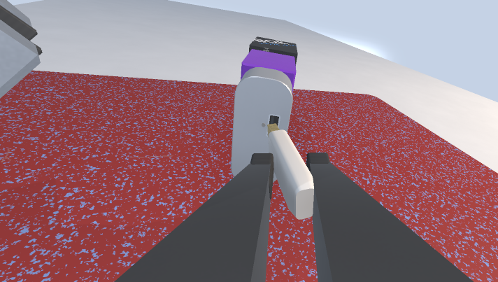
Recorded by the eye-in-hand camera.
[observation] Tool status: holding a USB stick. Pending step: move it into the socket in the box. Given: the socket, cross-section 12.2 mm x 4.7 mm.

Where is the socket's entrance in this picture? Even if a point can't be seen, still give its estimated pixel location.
(273, 126)
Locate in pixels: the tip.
(272, 134)
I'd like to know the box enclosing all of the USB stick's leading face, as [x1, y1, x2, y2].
[267, 123, 277, 145]
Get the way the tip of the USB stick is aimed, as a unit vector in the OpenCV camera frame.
[-0.29, -0.52, 0.81]
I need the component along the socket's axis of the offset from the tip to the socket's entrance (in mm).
10
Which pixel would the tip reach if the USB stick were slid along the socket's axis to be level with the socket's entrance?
(273, 126)
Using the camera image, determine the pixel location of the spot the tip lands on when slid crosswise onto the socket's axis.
(272, 134)
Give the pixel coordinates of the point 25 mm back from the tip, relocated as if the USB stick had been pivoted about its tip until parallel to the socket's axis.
(268, 162)
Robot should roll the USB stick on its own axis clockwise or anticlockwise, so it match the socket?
clockwise
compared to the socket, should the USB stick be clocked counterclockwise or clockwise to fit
clockwise
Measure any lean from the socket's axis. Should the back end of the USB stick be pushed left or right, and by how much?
Left, 16°
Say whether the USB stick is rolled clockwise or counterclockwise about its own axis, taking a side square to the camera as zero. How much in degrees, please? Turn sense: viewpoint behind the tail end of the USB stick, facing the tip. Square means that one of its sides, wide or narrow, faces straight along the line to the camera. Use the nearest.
20° clockwise
